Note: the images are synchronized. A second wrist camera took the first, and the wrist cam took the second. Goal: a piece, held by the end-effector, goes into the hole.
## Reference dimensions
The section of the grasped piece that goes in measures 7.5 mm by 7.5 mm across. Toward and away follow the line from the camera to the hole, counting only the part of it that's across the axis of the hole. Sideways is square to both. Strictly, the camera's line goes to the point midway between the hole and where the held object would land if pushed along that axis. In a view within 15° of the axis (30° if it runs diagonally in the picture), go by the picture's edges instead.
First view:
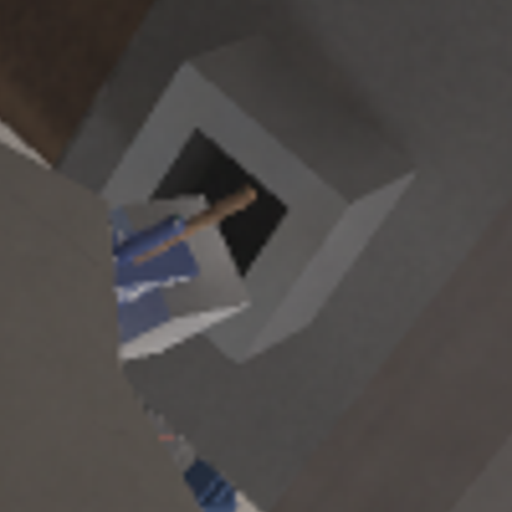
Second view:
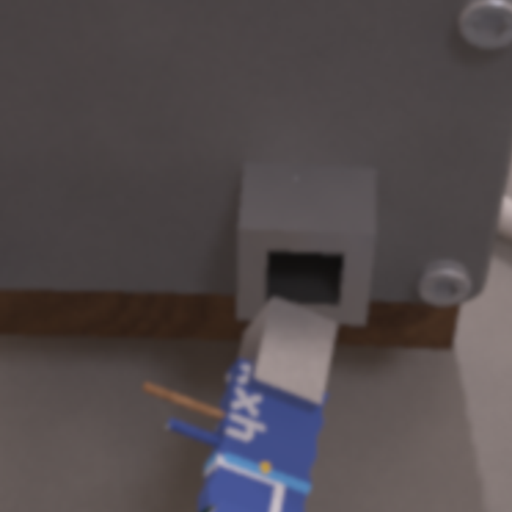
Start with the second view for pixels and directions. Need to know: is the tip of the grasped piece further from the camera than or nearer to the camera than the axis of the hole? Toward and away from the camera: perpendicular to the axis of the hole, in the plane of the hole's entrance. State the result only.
Nearer
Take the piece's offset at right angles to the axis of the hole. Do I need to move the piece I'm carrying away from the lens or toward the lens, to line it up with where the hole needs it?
I need to move it away from the lens.
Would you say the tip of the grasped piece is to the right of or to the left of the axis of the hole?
Left
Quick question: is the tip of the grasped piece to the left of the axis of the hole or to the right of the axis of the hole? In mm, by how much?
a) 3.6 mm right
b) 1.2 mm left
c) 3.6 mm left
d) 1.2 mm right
b
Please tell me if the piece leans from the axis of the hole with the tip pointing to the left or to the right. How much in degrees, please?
8° right
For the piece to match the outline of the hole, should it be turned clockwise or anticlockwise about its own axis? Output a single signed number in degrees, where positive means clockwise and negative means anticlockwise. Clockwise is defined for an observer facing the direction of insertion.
-23
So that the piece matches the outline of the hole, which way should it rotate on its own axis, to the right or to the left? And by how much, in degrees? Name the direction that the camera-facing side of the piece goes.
23° left
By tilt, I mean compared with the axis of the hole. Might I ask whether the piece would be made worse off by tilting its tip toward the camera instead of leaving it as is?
Yes
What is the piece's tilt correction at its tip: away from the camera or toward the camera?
The tip needs 5° away from the camera.
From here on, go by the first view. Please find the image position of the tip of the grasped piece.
(184, 273)
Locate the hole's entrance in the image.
(211, 214)
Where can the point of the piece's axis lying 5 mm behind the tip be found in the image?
(144, 280)
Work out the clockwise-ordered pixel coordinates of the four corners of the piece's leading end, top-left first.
(115, 245), (206, 195), (254, 303), (162, 351)
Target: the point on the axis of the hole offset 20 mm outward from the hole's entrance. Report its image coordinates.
(51, 289)
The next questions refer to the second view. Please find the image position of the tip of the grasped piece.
(290, 325)
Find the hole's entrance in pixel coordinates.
(304, 278)
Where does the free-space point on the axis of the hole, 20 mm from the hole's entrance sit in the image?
(298, 420)
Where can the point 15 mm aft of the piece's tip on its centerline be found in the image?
(264, 446)
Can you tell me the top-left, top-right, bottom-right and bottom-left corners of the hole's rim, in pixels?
(266, 250), (344, 253), (340, 305), (265, 302)
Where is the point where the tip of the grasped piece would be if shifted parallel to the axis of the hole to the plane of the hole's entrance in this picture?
(294, 255)
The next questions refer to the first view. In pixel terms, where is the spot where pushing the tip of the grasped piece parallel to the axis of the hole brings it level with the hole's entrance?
(260, 235)
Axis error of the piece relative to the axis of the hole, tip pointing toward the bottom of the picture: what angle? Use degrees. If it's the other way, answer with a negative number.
8
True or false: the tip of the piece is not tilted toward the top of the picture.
True
